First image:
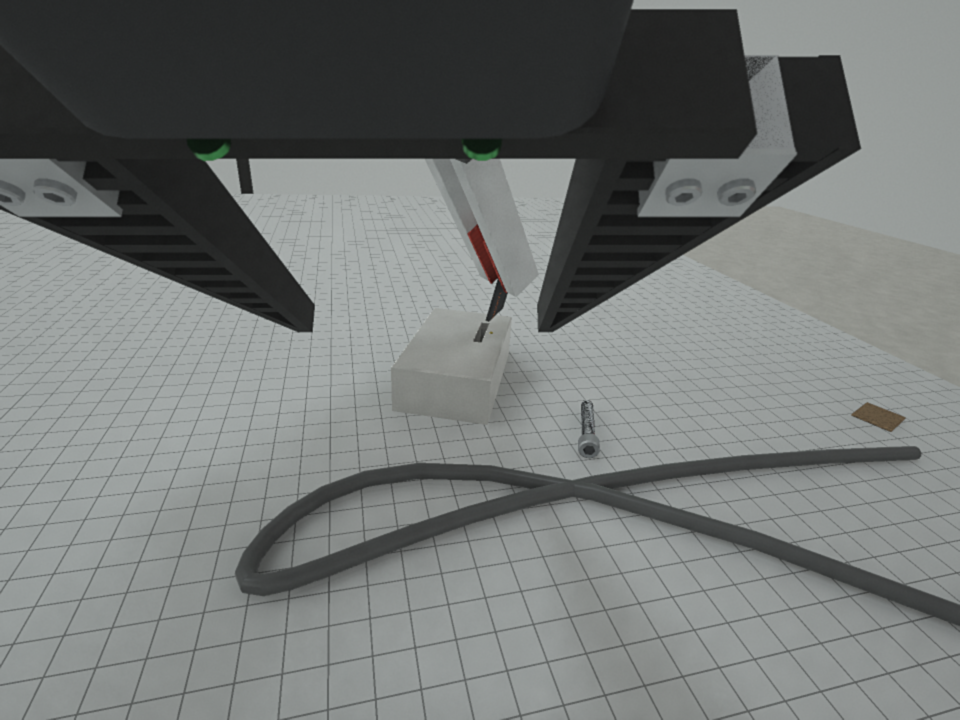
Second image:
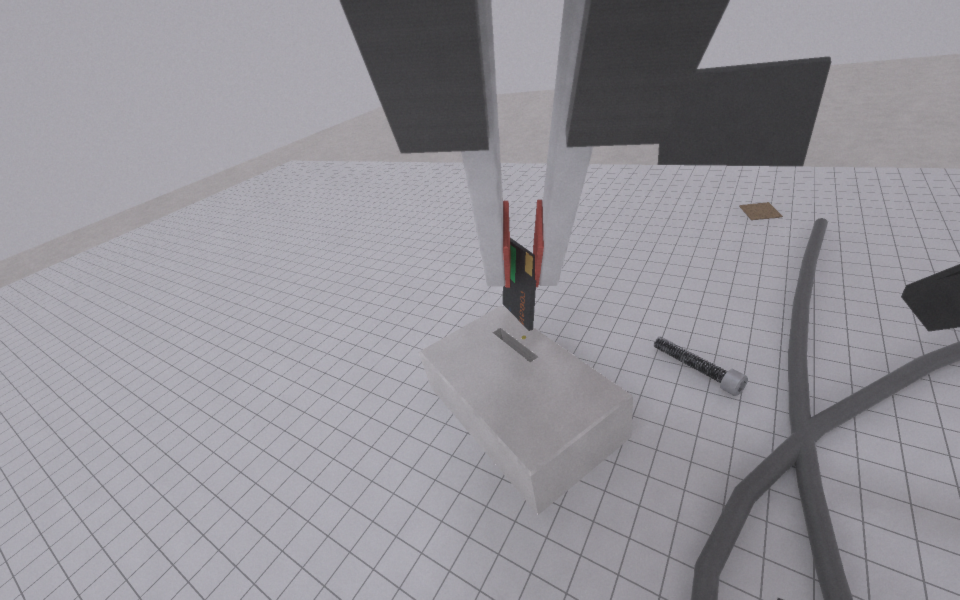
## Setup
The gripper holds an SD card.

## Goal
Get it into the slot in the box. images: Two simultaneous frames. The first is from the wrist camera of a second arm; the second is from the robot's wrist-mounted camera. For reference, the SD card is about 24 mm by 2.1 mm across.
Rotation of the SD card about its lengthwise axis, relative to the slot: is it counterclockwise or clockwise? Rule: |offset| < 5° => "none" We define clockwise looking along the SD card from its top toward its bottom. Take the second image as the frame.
Clockwise
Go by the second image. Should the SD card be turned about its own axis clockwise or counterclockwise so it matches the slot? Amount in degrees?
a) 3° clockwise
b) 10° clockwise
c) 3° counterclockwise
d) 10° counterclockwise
d
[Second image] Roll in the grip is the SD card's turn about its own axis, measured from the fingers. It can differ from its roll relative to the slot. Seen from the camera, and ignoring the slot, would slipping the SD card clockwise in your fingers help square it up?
Yes
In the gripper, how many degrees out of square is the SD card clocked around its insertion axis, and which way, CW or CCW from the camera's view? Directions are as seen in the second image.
27° CCW
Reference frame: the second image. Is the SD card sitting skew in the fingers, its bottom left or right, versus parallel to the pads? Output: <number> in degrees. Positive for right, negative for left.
-2
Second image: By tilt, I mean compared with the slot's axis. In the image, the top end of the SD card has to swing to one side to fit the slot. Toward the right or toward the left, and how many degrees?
Toward the left, 10°
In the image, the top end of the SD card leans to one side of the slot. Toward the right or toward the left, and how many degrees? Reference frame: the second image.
Toward the right, 10°
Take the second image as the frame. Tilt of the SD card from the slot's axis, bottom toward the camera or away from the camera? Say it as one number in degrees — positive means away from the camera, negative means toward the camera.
-6
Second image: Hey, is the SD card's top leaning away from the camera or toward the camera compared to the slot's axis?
Away
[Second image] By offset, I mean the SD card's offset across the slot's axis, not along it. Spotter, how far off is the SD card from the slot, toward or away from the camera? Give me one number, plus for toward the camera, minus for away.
-6.3 mm
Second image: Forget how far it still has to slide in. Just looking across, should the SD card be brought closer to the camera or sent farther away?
closer
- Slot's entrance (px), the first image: [481, 331]
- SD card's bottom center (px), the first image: [494, 314]
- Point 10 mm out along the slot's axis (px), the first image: [482, 314]
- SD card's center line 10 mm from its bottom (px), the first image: [499, 297]
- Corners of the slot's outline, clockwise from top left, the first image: [481, 322], [489, 323], [481, 342], [472, 341]
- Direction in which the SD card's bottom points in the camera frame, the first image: [-0.25, 0.84, 0.47]
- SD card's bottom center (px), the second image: [516, 316]
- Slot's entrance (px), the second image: [514, 343]
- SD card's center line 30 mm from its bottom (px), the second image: [519, 250]
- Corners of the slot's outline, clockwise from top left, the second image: [492, 332], [500, 327], [538, 356], [530, 362]
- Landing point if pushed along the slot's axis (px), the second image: [519, 333]
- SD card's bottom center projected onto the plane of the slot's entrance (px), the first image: [493, 330]
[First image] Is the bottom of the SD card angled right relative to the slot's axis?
No
